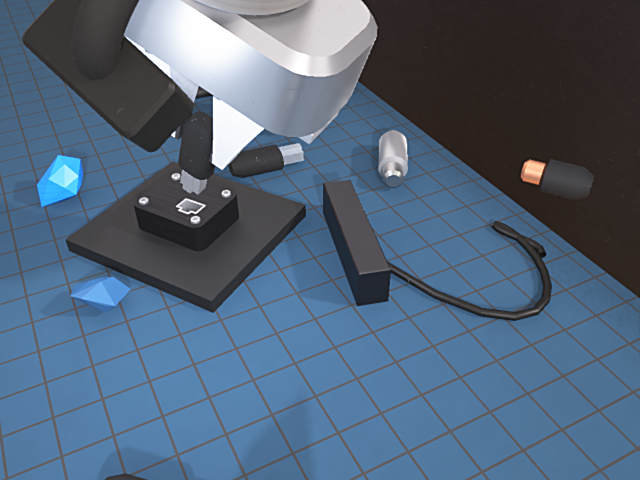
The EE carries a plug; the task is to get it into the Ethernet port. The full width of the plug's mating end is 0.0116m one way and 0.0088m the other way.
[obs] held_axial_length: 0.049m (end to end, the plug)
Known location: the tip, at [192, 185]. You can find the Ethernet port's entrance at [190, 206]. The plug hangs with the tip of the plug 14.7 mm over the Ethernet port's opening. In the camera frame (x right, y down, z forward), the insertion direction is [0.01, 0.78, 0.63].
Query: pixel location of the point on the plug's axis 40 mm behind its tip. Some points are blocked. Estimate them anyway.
[202, 133]
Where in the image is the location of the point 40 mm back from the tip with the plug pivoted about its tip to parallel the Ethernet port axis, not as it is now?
[181, 117]
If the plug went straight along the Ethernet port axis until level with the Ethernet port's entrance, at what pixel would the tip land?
[196, 207]
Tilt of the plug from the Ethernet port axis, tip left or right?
left
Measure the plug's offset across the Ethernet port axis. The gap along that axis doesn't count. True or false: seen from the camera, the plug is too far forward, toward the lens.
True
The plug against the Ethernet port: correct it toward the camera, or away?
away
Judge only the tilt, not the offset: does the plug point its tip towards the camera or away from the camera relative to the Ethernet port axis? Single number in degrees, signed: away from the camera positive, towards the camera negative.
20
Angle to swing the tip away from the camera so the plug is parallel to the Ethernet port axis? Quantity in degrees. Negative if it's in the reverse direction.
-20
